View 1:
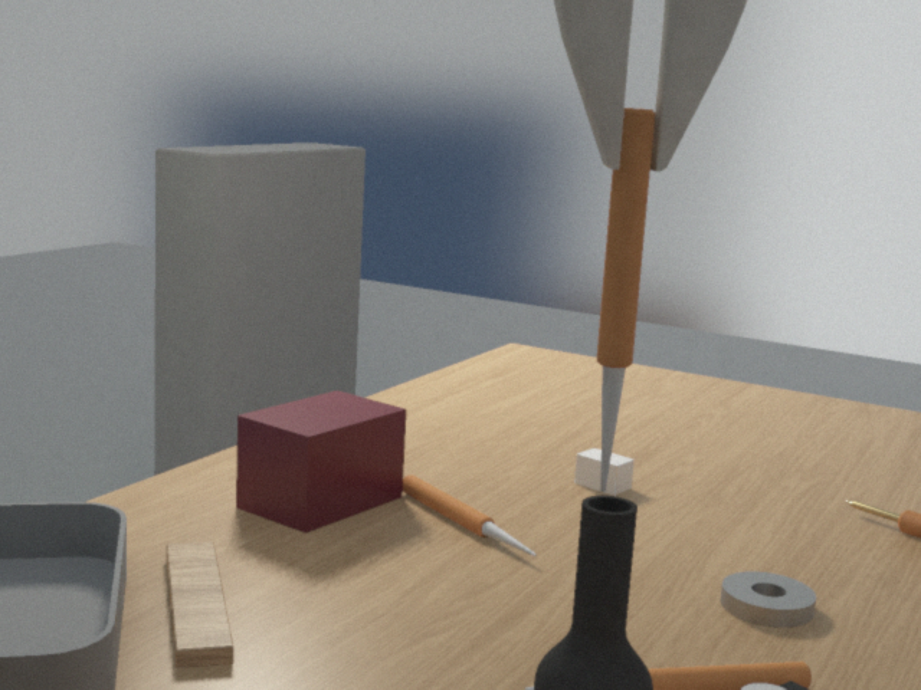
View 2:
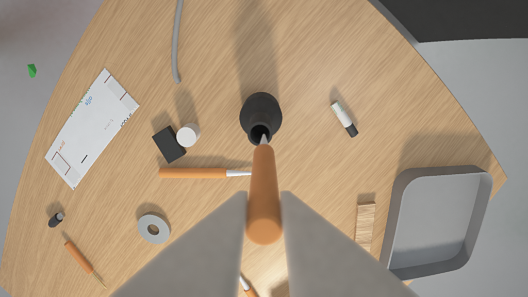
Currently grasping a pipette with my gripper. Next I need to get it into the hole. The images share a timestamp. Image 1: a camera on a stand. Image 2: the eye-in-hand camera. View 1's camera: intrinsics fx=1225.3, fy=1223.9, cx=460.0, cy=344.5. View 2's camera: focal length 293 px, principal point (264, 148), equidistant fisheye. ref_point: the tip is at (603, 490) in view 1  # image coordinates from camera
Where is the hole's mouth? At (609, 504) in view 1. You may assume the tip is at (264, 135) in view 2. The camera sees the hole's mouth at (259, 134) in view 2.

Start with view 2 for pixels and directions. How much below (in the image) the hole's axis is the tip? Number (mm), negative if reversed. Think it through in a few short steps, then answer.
Tip at (264, 135), hole at (259, 134)
Gap along the axis ≈ 5.1 mm
Pushed straight in, it lands at (264, 133)
Its miss has a component of 0.9 px up in the image
Scale that way ≈ 1.37 px/mm
Offset = 0.9 / 1.37 = 0.7 mm
Answer: -0.7
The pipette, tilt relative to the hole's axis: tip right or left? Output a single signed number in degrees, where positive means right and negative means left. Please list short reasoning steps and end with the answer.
Tip at (264, 135)
50 mm back along its center line: (264, 157)
If it were straight, that would be at (264, 157)
The difference has a component of 0.0 px left
At about 1.9 px/mm, that's 0.0 / 1.9 = 0.0 mm
Its tail end leans asin(0.0 / 50) = 0° that way
Answer: 0
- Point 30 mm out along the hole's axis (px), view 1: (617, 416)
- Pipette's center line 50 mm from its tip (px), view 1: (616, 340)
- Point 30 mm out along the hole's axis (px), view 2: (259, 145)
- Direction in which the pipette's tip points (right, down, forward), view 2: [0.00, -0.28, 0.96]
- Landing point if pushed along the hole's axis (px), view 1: (601, 505)
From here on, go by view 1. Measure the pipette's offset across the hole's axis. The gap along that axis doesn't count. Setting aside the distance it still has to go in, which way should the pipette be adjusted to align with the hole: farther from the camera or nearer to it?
Farther
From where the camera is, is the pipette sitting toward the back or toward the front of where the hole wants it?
front
